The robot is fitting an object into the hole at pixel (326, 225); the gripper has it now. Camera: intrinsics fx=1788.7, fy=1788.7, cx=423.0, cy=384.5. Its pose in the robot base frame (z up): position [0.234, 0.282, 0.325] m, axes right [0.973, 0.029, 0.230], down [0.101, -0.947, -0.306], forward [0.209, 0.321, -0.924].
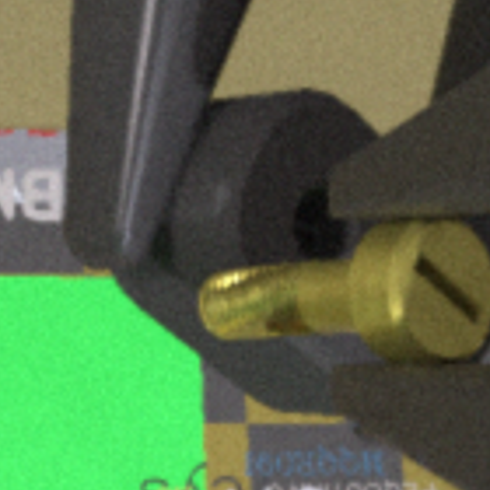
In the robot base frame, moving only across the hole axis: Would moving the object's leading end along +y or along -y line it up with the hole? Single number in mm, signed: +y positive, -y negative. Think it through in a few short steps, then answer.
Move down in the image ≈ -5.7 mm, along [0.13, -0.92, -0.37]
Move farther from the camera ≈ 10.8 mm, along [0.84, 0.30, -0.46]
y: -5.7 × -0.92 + 10.8 × 0.3 = 8.5 mm
Final answer: 8.5
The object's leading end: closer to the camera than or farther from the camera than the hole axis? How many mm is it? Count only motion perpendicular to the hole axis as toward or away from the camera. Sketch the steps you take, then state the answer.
Tip at x=225, y=304, hole at x=326, y=225
Gap along the axis ≈ 1.2 mm
Pushed straight in, it lands at x=214, y=304
Its miss has a component of 113.2 px closer to the camera
Scale that way ≈ 10.49 px/mm
Offset = 113.2 / 10.49 = 10.8 mm
Final answer: closer, 10.8 mm
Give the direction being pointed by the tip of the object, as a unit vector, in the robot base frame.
[-0.52, 0.20, -0.83]
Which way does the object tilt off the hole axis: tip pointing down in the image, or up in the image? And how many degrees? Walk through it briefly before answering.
Tip at x=225, y=304
20 mm back along its center line: x=419, y=291
If it were straight, that would be at x=419, y=307
The difference has a component of 16.7 px up in the image
At about 15.75 px/mm, that's 16.7 / 15.75 = 1.1 mm
Its rear end leans asin(1.1 / 20) = 3° that way, so its tip points down in the image
Final answer: down, 3°
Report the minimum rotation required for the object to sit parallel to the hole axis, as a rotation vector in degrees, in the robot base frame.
[3, 1, -1]
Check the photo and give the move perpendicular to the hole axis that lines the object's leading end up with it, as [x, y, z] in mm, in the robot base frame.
[8.3, 8.5, -2.8]
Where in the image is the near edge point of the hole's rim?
x=297, y=225
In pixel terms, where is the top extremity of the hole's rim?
x=326, y=186
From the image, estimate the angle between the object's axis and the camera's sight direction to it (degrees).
38°
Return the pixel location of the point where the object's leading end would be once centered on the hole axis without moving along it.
x=337, y=225
